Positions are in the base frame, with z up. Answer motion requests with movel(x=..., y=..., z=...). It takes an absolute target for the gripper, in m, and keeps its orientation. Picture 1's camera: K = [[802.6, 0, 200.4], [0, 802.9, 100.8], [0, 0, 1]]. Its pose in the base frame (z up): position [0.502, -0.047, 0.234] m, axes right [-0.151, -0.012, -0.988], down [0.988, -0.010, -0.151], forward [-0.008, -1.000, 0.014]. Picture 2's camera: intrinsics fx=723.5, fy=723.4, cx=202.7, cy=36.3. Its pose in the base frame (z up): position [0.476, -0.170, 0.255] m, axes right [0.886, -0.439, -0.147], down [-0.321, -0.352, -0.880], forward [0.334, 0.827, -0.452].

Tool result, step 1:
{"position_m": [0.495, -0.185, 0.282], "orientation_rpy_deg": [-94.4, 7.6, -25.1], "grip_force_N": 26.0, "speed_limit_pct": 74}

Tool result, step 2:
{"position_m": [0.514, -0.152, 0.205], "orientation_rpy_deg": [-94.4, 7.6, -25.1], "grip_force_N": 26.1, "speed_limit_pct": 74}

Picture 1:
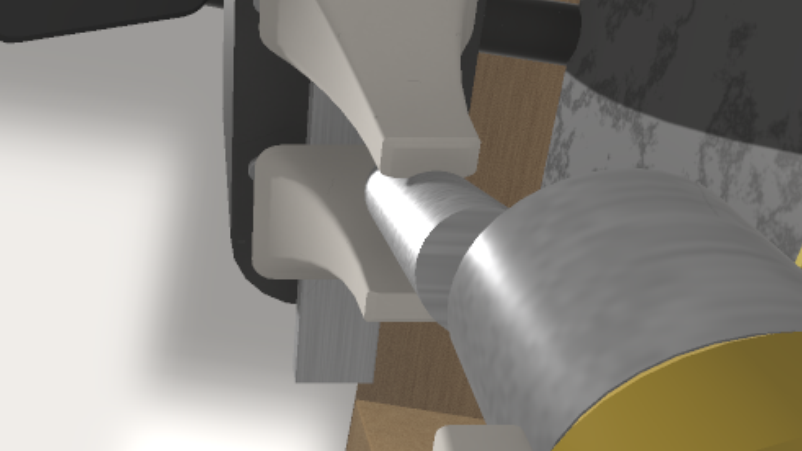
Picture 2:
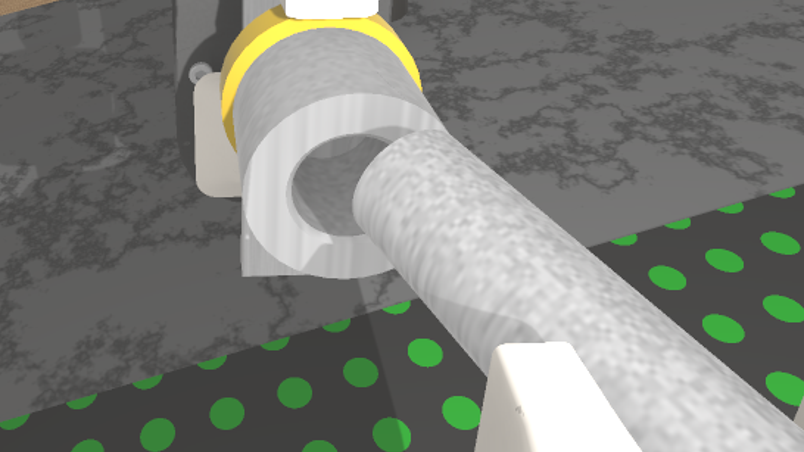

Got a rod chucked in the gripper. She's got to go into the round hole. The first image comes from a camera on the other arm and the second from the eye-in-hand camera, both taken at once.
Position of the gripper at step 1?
[0.495, -0.185, 0.282]
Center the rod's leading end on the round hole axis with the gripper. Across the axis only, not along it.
movel(x=0.510, y=-0.151, z=0.199)
